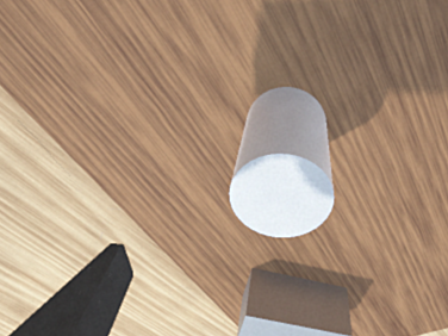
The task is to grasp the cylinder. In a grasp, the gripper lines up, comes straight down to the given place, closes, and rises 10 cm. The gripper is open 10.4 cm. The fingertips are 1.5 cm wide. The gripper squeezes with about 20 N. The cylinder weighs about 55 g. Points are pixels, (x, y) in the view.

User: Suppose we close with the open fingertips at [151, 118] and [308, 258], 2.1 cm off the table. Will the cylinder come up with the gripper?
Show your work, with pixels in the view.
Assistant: Way in: clear.
Between the pads: nothing. They close 0.8 cm to the side of it.
Answer: No.
